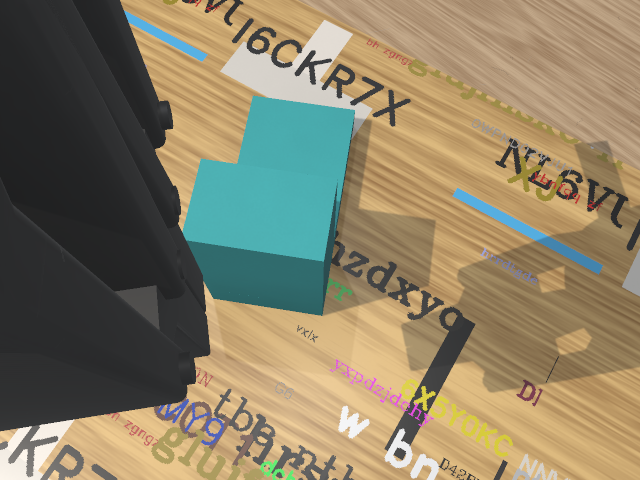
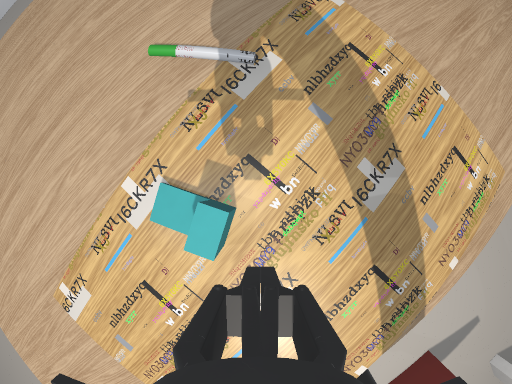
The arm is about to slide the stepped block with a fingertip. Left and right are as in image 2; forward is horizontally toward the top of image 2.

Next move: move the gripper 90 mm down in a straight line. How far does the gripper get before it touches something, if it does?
All the way
